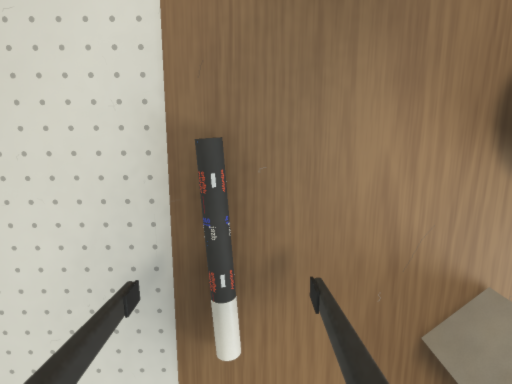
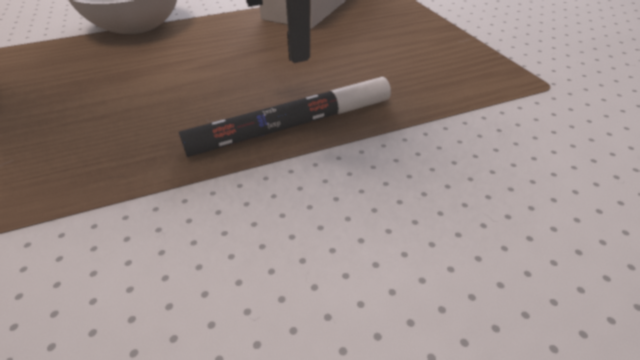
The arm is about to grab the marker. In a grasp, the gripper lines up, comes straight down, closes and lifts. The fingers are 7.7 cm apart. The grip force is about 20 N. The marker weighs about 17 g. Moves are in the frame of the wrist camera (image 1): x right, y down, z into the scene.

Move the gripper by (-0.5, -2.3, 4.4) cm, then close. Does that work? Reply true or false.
false

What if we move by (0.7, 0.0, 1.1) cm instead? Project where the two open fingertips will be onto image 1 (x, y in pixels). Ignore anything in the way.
(162, 282) and (319, 279)

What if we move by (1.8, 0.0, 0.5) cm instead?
(182, 286) and (347, 283)
